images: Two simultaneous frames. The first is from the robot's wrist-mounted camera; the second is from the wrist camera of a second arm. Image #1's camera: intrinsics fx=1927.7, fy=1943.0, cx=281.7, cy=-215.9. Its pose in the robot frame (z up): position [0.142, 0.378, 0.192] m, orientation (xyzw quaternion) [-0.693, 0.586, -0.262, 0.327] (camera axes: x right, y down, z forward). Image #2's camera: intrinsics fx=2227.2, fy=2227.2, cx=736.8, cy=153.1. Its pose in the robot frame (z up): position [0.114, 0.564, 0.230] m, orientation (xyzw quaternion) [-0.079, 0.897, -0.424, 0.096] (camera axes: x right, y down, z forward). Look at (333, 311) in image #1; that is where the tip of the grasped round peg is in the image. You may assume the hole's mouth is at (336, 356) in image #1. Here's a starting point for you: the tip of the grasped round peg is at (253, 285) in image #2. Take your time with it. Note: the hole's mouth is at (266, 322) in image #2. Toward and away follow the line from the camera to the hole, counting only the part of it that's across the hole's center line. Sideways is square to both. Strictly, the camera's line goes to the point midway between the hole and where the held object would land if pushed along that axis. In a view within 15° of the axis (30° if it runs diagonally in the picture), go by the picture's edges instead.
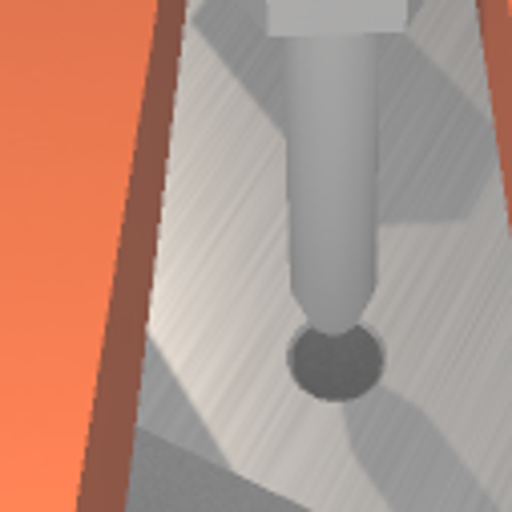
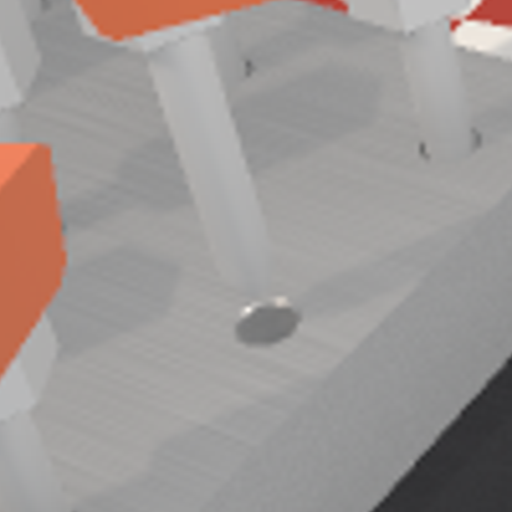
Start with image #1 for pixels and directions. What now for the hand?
It's lined up and straight, so slide it straight in.
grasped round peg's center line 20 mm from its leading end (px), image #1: (331, 148)
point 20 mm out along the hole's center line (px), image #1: (336, 202)
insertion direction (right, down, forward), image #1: [0.02, 0.76, 0.65]
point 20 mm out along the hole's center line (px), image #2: (225, 193)
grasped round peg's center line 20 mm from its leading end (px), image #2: (210, 152)
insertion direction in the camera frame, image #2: [0.11, 0.78, 0.62]
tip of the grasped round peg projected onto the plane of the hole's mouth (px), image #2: (266, 324)
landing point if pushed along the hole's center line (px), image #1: (333, 356)
